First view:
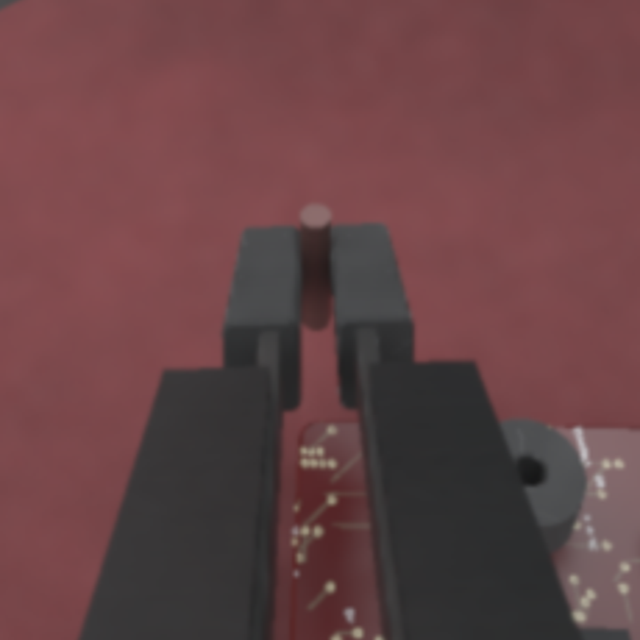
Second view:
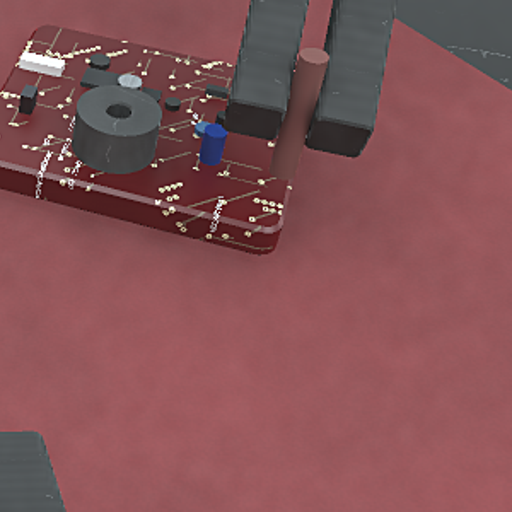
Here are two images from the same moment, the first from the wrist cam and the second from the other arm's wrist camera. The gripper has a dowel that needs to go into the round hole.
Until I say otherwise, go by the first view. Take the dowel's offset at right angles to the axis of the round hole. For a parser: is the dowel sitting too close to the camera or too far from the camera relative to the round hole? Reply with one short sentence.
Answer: It is too far from the camera.
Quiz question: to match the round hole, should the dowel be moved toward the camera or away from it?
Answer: Toward it
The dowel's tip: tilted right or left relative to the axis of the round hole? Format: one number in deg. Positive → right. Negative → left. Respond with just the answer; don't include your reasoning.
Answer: 0
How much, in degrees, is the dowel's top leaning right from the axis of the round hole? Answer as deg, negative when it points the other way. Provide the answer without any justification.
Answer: 0
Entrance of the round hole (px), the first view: x=529, y=469
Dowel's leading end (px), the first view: x=316, y=319
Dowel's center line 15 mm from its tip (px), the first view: x=315, y=266
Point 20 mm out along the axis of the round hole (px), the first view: x=545, y=403
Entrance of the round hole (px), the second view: x=119, y=109
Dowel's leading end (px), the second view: x=282, y=171
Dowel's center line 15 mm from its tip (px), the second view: x=298, y=111
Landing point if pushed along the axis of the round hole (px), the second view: x=270, y=211
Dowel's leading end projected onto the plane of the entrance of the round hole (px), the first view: x=317, y=354
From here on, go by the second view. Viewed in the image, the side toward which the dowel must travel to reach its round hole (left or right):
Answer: Left
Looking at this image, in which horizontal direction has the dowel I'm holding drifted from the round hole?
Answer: To the right.
